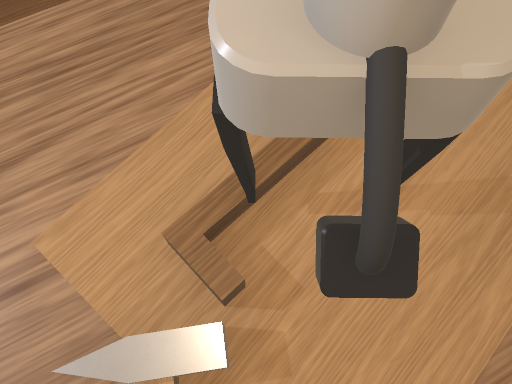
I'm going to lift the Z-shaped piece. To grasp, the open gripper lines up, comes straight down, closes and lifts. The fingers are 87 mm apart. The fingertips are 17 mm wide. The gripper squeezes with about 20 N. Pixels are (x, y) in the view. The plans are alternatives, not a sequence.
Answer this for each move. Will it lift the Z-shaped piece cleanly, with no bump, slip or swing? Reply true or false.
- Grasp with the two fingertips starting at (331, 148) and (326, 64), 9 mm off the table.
false
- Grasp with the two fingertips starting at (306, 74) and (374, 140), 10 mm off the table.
false
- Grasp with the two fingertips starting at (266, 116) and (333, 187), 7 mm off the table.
true
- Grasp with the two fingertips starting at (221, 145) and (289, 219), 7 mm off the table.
true
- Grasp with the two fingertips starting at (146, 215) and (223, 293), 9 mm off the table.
false
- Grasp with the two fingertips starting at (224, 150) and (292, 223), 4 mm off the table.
true
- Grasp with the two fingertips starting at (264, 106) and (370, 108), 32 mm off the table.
false
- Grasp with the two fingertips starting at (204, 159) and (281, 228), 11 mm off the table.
true
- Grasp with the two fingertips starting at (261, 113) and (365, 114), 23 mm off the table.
true
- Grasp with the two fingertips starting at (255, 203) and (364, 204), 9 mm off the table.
false
